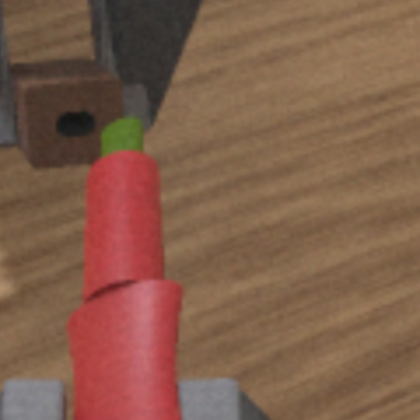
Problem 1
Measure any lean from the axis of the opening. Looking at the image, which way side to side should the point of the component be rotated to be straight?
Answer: Left
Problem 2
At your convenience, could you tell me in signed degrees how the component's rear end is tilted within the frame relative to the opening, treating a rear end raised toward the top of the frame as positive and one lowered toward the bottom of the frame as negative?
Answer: -22°
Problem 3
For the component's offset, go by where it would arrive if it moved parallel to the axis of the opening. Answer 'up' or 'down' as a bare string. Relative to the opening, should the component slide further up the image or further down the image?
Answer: down
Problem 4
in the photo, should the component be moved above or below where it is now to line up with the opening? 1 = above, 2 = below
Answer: 2
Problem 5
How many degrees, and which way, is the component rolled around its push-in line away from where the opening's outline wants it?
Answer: 27° counterclockwise.
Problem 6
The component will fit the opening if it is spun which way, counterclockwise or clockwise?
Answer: clockwise
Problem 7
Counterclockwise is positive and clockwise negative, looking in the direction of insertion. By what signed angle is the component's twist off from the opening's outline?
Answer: +27°
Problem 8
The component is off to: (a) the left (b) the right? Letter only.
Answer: b
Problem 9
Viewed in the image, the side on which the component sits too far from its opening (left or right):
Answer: Right
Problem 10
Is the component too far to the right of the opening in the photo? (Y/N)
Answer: Y
